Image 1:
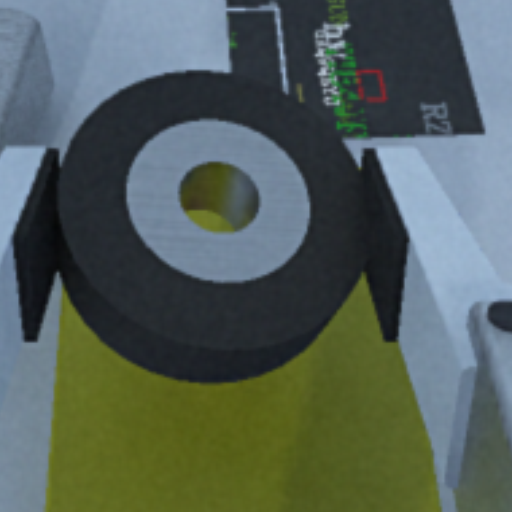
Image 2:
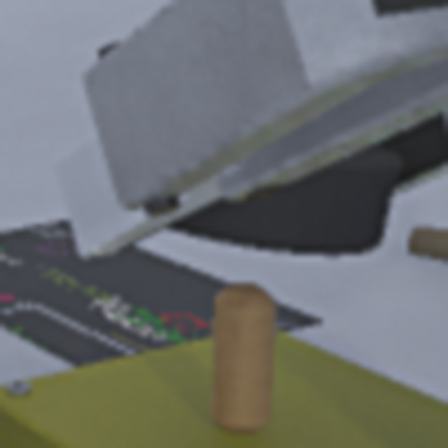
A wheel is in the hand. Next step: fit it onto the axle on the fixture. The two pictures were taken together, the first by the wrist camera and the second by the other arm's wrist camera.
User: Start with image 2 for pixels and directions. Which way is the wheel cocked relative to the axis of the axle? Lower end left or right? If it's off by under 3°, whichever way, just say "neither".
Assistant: left

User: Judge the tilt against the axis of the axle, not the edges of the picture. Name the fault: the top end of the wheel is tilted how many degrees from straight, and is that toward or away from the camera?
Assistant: 6 degrees away from the camera

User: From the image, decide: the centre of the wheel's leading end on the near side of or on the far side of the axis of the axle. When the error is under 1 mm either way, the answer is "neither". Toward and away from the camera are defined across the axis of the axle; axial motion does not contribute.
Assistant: neither

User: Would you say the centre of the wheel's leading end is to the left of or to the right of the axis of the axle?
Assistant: left

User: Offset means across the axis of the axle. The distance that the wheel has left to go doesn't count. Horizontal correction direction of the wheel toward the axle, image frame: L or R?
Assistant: R
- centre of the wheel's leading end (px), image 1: (202, 242)
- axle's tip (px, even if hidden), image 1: (211, 279)
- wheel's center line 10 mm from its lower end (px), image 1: (214, 208)
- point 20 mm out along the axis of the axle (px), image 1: (211, 212)
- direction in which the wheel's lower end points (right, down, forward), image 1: [-0.18, 0.53, 0.83]
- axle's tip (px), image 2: (245, 287)
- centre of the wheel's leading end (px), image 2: (239, 220)
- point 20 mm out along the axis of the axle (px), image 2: (250, 162)
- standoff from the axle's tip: 11.0 mm
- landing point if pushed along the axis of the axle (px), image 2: (237, 288)
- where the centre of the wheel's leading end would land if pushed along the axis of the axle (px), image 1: (202, 277)
